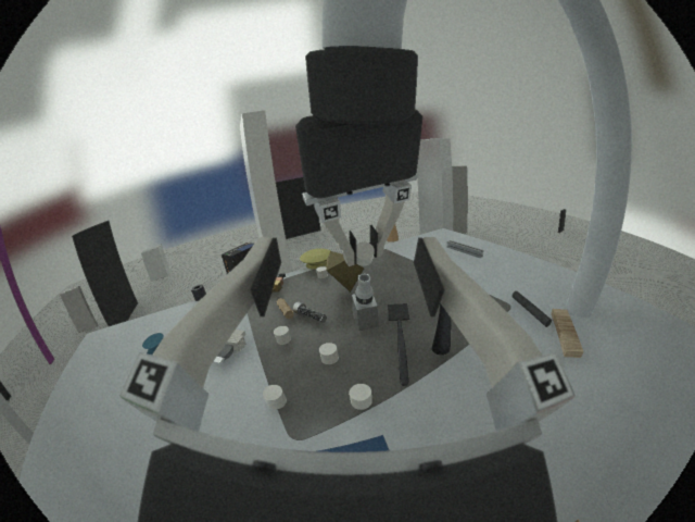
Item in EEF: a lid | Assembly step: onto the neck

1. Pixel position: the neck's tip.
(364,277)
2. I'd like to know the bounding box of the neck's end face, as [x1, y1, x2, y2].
[358, 273, 370, 282]
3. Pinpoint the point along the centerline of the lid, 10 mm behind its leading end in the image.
(363,253)
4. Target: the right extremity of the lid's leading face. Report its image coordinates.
(372,257)
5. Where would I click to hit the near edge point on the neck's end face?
(364,282)
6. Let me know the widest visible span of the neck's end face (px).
12
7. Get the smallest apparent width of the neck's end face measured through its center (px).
9
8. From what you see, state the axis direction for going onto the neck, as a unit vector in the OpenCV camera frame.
[0.05, 0.76, 0.65]
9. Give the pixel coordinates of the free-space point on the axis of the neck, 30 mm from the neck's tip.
(364,258)
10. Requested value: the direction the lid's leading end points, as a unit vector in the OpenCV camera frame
[-0.01, 0.41, 0.91]
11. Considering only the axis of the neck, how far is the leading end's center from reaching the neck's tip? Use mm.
33.2 mm
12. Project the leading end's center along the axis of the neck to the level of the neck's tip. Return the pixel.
(363,278)
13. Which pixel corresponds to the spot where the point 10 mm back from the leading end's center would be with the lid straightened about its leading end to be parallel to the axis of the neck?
(363,250)
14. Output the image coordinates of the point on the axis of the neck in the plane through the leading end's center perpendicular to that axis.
(364,256)
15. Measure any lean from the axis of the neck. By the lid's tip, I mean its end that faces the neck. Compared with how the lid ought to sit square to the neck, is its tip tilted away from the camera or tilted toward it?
Away from the camera
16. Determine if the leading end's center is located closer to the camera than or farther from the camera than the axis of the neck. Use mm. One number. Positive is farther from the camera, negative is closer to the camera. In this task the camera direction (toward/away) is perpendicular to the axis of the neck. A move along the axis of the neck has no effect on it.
-1.4
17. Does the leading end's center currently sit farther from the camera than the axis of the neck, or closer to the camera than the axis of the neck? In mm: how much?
1.4 mm closer
